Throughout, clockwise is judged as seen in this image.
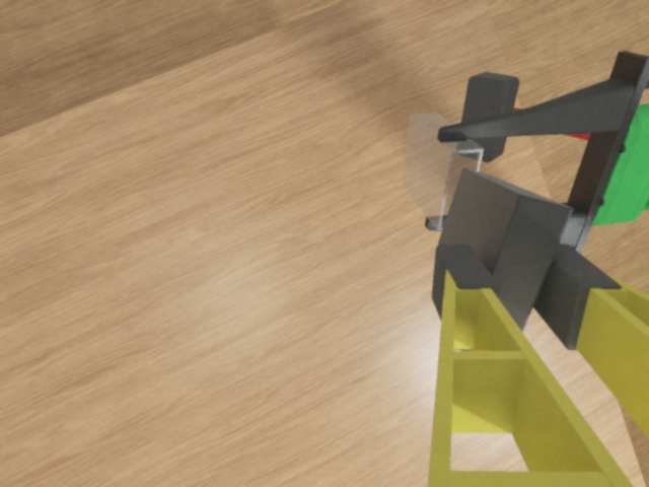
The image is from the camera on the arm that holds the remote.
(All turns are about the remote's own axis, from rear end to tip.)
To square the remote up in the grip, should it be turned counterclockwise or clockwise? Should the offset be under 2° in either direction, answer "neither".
Counterclockwise
